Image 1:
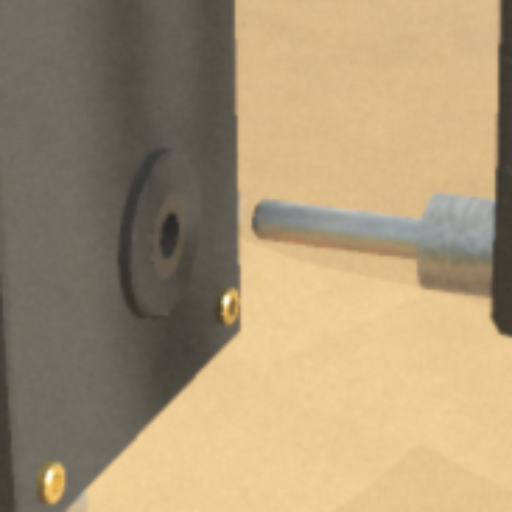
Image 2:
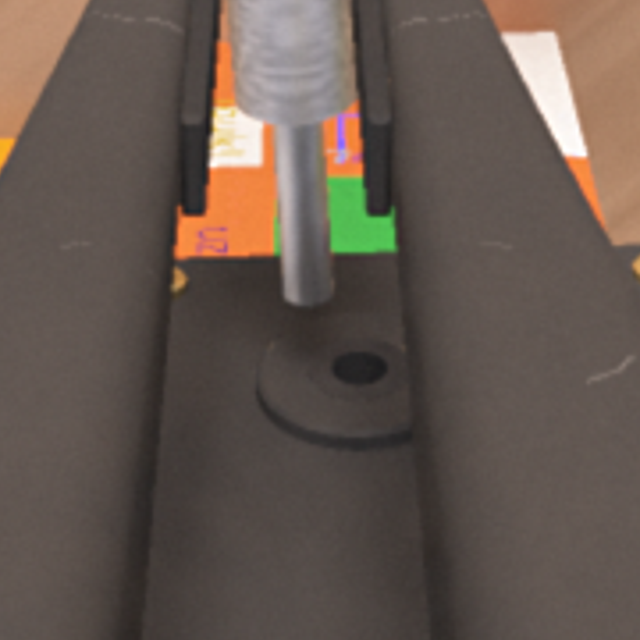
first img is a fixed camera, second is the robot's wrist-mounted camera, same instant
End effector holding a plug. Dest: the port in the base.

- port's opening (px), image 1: [169, 235]
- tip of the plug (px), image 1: [256, 218]
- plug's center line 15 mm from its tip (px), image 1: [401, 237]
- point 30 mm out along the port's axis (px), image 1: [458, 277]
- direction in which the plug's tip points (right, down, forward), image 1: [-0.92, -0.17, 0.36]
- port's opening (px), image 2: [359, 368]
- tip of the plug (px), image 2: [308, 297]
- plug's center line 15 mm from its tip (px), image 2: [298, 130]
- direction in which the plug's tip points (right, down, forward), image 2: [0.06, 0.91, 0.41]
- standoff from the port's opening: 8 mm
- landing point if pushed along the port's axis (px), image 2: [311, 380]
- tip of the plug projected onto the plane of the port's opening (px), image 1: [184, 208]

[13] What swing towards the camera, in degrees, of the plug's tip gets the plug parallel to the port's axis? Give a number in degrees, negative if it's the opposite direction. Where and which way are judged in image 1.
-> -1

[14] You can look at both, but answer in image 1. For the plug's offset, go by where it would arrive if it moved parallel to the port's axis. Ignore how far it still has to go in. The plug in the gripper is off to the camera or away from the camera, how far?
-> Away from the camera, 3 mm.

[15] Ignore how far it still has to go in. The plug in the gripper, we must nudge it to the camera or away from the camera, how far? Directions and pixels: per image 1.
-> To the camera, 3 mm.
